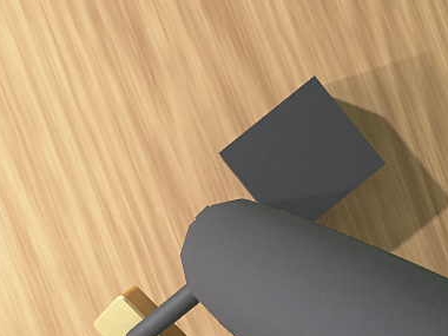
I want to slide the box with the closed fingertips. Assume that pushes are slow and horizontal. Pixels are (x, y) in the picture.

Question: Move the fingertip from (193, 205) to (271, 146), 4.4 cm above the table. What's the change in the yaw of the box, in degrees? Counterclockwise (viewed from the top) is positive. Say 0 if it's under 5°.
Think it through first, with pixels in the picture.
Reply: In the picture, it goes mostly right.
The center of mass is at (301, 162).
The push's line passes above the center of mass.
Pushing right, above the center of mass, turns it clockwise.
Answer: -20
